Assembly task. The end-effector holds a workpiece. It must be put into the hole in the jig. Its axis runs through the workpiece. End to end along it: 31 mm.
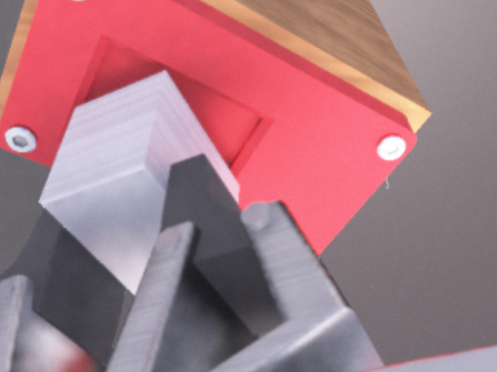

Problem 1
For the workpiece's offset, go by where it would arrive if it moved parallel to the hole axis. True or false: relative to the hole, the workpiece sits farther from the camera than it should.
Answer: True
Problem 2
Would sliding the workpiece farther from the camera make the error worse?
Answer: Yes
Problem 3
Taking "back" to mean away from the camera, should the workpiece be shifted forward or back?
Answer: forward
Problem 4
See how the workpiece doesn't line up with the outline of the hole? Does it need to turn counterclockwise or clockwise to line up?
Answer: counterclockwise
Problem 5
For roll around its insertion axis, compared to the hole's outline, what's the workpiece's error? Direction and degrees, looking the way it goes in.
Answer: Clockwise 35°
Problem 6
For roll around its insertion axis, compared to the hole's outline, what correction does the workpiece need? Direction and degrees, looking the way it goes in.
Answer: Counterclockwise 35°
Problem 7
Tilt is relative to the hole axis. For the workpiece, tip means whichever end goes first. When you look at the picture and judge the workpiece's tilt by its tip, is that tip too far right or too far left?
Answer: The tip is too far right.
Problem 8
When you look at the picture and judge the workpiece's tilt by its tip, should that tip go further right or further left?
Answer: The tip should go further left.
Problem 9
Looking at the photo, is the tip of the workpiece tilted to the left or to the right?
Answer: To the right.
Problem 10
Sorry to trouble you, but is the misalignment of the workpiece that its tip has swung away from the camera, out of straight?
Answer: No
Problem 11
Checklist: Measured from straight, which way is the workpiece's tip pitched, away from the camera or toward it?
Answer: The tip is pitched 7° toward the camera.
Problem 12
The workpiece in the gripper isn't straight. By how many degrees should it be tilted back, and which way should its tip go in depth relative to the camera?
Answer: 7°, tip away from the camera
